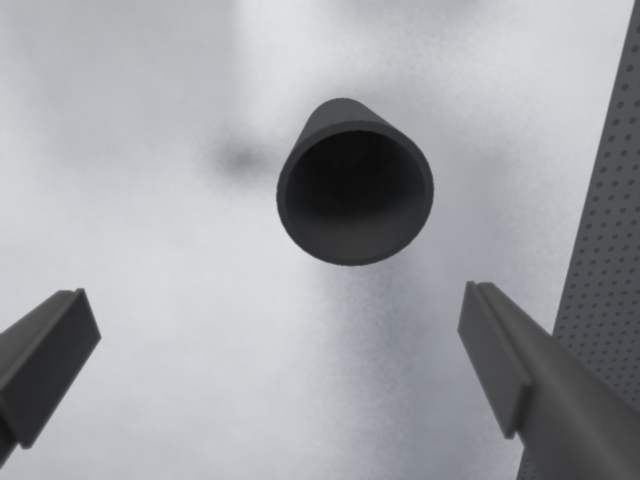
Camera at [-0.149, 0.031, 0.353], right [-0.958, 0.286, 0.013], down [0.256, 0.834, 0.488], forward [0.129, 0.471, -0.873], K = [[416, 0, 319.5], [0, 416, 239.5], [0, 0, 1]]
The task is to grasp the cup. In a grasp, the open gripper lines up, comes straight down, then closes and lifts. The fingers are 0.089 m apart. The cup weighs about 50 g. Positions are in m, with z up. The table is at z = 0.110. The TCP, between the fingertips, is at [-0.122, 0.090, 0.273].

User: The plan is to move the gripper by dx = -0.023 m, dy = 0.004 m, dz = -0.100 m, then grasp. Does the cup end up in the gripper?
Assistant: Yes.

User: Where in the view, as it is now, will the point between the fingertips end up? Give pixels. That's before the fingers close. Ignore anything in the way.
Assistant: [346, 164]

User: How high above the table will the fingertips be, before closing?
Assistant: 0.063 m

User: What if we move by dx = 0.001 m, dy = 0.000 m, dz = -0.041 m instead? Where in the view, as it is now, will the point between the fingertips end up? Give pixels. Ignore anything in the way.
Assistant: [285, 230]

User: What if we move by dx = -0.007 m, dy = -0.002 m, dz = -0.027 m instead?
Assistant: [304, 241]
